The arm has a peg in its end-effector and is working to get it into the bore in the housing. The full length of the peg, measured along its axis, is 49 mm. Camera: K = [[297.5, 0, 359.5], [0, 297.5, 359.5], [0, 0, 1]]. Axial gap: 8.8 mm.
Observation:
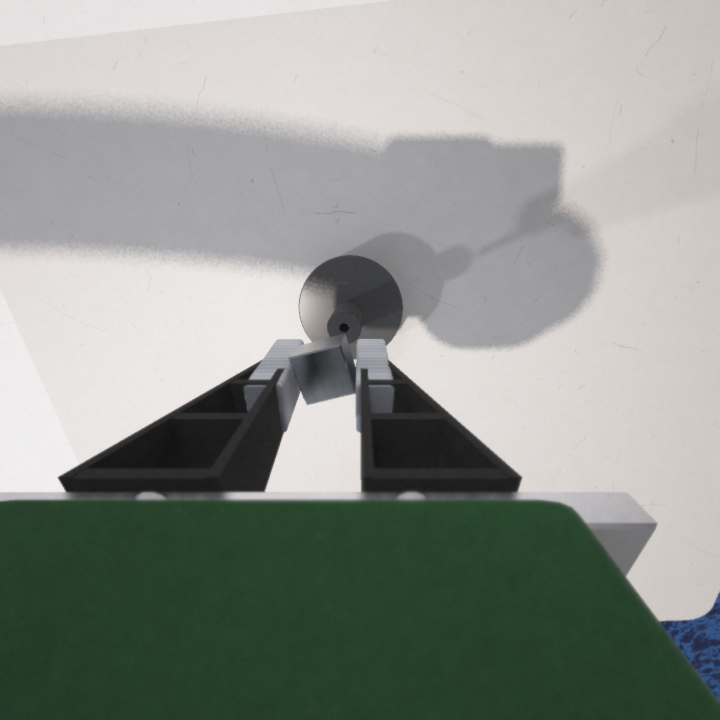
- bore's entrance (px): (344, 328)
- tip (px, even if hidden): (341, 335)
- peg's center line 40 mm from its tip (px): (327, 366)
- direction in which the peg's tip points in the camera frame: [0.06, -0.32, 0.95]
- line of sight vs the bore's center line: 13 deg
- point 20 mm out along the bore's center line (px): (340, 338)
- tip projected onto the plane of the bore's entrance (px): (342, 331)
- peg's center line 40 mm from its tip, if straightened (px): (331, 366)
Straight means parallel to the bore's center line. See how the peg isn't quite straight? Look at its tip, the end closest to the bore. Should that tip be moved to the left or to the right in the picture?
Left
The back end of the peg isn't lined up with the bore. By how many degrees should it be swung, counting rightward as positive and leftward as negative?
+2°
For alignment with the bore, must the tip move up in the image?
yes
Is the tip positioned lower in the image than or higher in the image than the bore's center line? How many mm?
lower, 1.5 mm
